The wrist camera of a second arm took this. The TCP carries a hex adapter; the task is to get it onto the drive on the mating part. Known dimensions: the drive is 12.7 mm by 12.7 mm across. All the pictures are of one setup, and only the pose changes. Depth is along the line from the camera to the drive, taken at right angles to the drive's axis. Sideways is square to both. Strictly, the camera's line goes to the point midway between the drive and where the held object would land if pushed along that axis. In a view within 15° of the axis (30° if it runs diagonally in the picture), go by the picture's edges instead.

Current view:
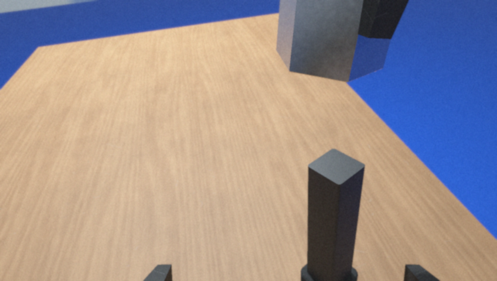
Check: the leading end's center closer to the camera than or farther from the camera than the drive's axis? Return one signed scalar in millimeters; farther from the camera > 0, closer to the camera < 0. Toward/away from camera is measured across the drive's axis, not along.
6.9
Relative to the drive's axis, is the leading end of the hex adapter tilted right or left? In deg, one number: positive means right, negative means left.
-7
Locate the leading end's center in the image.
[327, 59]
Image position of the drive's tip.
[336, 165]

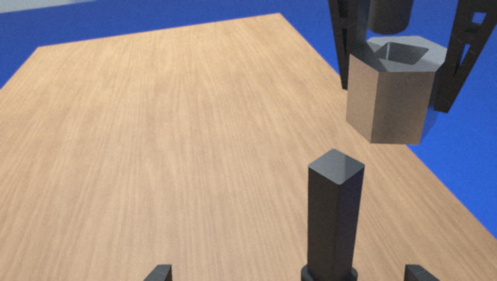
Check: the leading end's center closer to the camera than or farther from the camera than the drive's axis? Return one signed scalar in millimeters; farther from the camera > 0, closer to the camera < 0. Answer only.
25.4
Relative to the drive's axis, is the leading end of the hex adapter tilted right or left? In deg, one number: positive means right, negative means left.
1
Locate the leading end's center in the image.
[389, 122]
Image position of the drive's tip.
[336, 165]

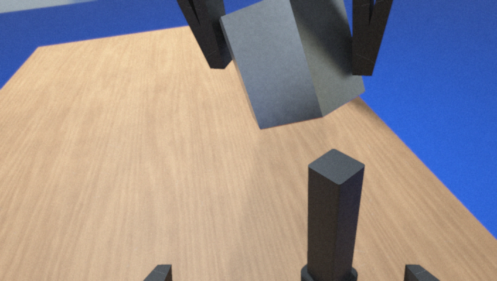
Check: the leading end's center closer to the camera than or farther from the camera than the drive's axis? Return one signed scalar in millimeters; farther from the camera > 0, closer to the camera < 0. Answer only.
-9.9
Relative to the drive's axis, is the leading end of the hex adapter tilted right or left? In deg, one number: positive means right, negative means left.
17
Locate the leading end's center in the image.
[304, 105]
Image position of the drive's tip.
[336, 165]

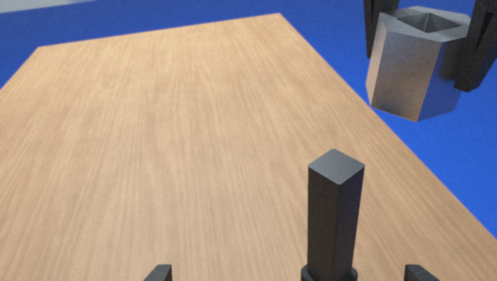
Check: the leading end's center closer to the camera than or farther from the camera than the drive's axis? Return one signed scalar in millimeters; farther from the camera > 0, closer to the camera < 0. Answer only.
28.9
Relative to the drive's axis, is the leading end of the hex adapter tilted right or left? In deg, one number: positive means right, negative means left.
-4
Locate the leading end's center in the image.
[406, 97]
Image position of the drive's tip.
[336, 165]

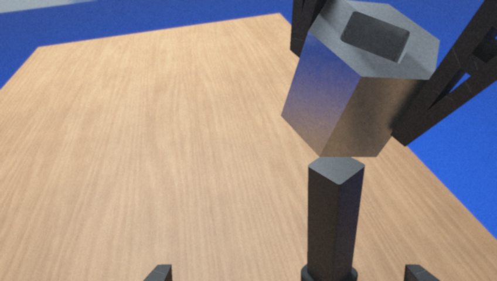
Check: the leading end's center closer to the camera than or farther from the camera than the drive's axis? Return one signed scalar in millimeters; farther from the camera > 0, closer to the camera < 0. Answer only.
-5.6
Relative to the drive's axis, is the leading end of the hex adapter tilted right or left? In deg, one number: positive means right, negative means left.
-17
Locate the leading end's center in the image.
[334, 117]
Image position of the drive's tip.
[336, 165]

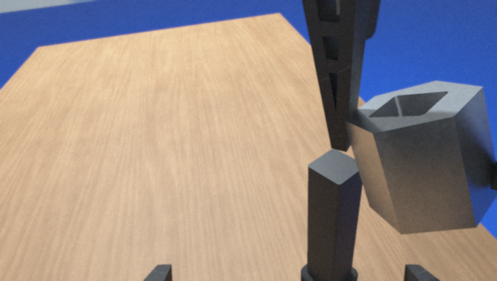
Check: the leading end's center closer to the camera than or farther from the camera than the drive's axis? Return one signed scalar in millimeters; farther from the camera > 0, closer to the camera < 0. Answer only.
-13.1
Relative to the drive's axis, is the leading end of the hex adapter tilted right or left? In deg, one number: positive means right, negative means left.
21
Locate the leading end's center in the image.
[430, 199]
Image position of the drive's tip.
[336, 165]

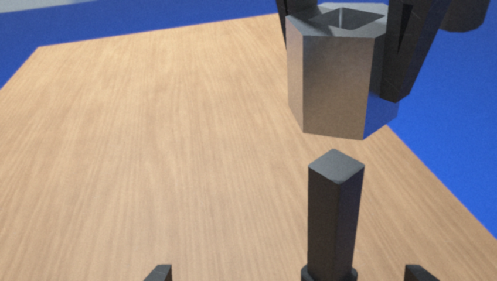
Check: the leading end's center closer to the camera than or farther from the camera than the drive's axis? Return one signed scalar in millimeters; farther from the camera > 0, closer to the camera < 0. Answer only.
0.0
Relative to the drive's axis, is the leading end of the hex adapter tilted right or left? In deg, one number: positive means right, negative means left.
0
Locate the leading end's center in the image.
[339, 111]
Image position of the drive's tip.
[336, 165]

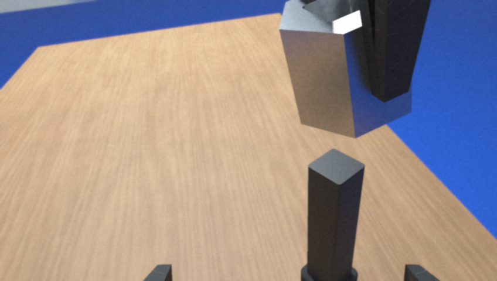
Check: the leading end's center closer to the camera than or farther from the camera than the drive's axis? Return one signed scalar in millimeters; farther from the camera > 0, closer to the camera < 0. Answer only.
-4.4
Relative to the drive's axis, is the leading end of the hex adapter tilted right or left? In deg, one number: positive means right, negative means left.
9
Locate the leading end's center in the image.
[352, 101]
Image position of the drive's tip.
[336, 165]
